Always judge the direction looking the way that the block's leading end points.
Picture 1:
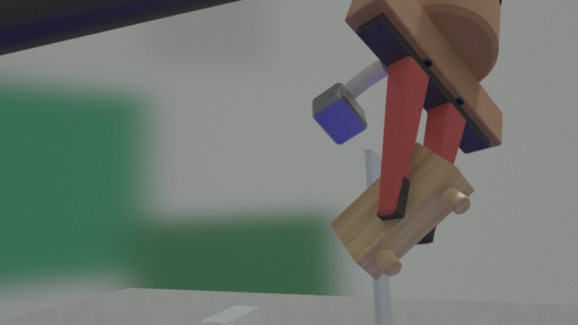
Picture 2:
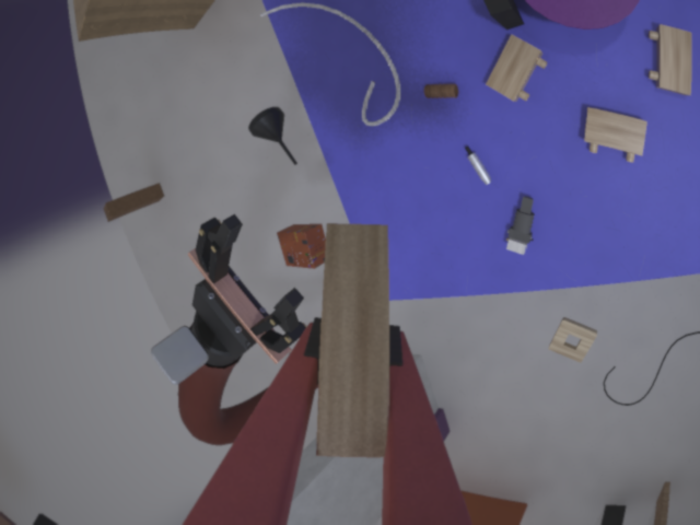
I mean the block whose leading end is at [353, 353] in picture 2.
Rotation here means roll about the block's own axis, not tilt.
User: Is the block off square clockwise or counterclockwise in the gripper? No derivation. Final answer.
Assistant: Counterclockwise
